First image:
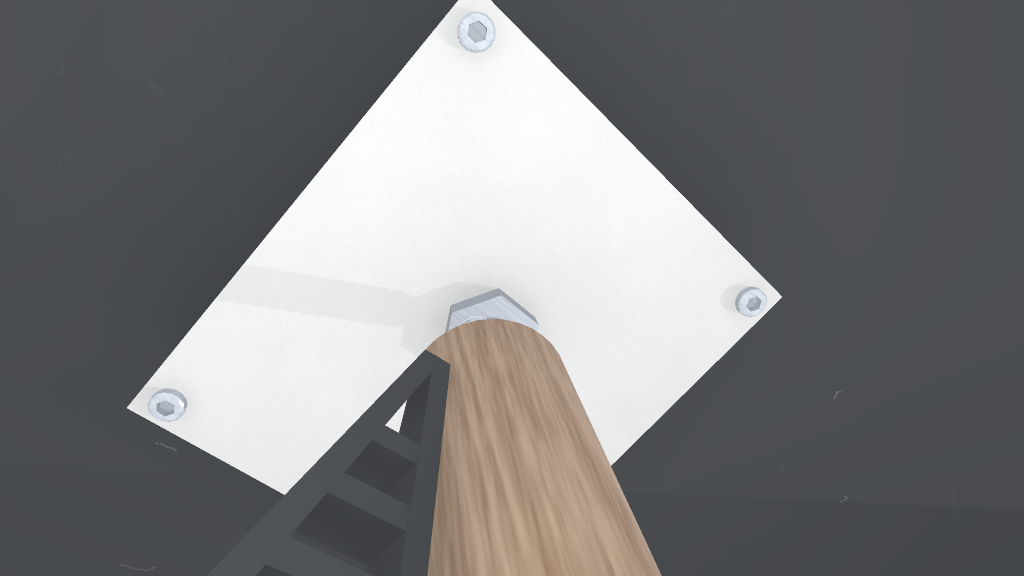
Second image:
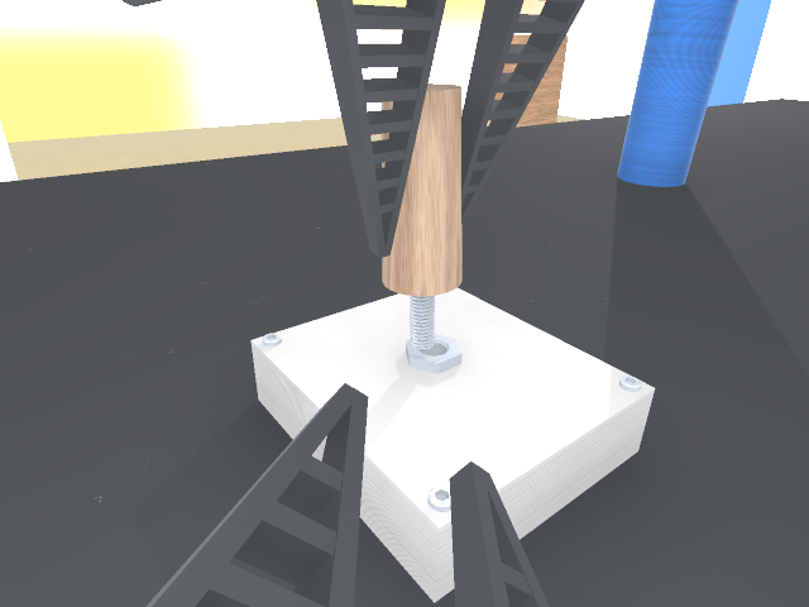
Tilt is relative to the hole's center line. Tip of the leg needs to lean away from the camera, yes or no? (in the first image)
No
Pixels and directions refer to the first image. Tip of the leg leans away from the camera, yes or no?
Yes
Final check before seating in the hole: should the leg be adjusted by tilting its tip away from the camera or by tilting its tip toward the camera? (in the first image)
It should be adjusted by tilting its tip 2.0° toward the camera.
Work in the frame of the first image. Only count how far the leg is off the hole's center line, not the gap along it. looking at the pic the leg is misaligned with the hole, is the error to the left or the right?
to the left
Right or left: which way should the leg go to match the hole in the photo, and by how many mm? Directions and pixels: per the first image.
Right, 2.6 mm
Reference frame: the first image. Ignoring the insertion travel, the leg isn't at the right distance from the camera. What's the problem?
It's too close to the camera.
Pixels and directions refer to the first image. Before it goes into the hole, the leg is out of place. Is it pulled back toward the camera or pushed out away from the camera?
Pulled back
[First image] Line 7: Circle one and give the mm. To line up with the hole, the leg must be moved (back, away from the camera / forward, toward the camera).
Back, away from the camera, 3.9 mm
